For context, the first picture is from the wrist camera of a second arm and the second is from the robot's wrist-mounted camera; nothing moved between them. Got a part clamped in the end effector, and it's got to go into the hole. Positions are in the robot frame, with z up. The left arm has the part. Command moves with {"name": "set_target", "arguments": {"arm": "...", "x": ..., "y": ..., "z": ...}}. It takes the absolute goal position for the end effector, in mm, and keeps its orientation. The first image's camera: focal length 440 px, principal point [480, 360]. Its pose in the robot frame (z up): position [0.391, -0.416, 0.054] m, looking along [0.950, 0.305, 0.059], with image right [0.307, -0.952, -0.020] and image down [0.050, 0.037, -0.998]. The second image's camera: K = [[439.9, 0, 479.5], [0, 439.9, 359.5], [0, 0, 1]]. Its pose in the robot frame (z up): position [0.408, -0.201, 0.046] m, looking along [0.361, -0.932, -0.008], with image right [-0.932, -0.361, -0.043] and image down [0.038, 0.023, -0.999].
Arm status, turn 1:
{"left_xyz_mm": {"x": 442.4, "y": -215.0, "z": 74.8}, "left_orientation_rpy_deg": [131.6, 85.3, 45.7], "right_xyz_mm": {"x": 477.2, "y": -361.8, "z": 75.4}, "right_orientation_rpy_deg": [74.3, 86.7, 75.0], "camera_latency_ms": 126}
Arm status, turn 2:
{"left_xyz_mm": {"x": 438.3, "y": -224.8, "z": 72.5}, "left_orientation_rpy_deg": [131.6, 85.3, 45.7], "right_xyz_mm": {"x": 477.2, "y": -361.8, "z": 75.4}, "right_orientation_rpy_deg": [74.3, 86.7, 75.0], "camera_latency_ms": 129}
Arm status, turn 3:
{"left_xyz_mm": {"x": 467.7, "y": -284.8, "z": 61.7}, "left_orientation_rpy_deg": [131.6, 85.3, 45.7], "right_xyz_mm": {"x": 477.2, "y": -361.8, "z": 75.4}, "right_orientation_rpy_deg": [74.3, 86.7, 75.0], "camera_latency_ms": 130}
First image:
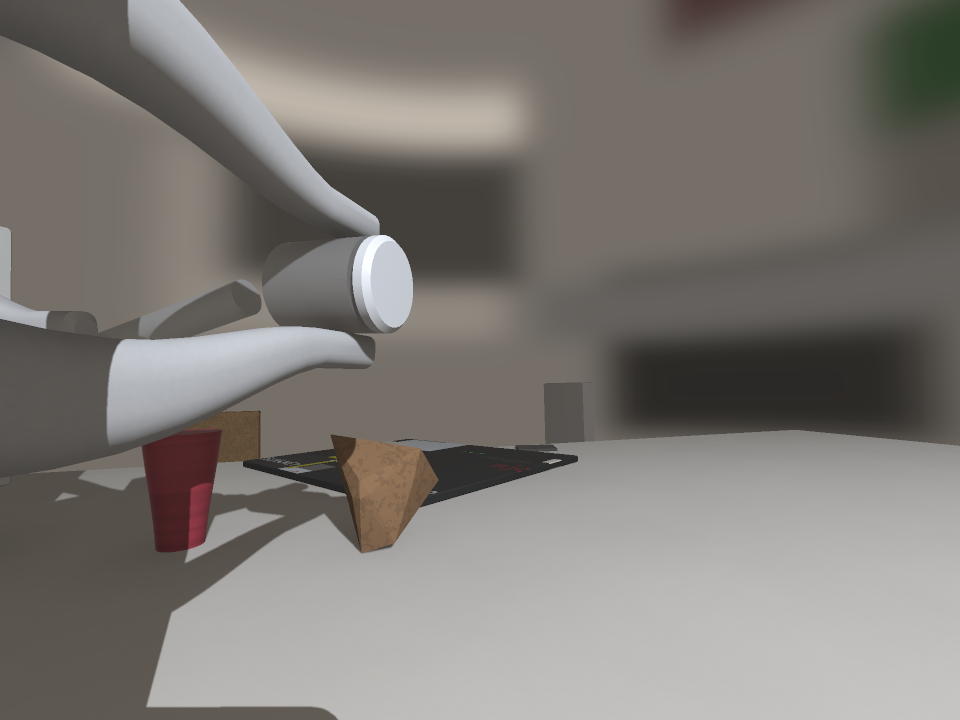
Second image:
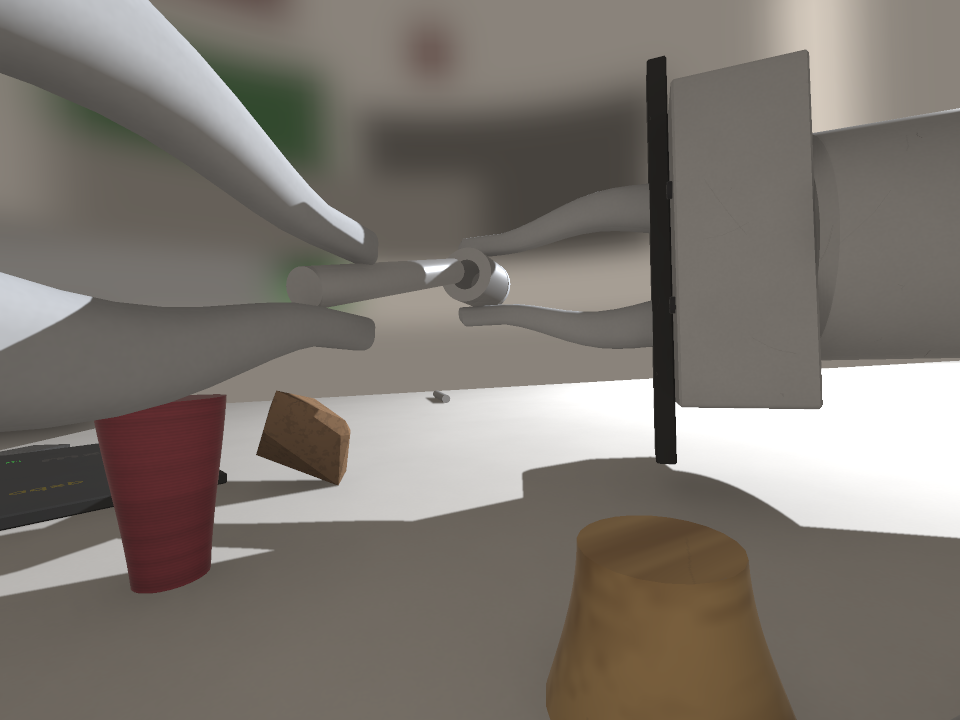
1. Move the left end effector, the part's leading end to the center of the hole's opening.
{"name": "set_target", "arguments": {"arm": "left", "x": 468.5, "y": -297.8, "z": 62.7}}
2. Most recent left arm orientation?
[131.6, 85.3, 45.7]
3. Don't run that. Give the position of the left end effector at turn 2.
{"x": 438.3, "y": -224.8, "z": 72.5}
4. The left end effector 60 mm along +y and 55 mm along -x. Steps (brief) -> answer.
Now at {"x": 467.7, "y": -284.8, "z": 61.7}
Move by {"x": -55.0, "y": 60.0, "z": 0.0}
x: 467.7 - 55.0 = 412.7
y: -284.8 + 60.0 = -224.8
z: 61.7 + 0.0 = 61.7
Final answer: {"name": "set_target", "arguments": {"arm": "left", "x": 412.7, "y": -224.8, "z": 61.7}}
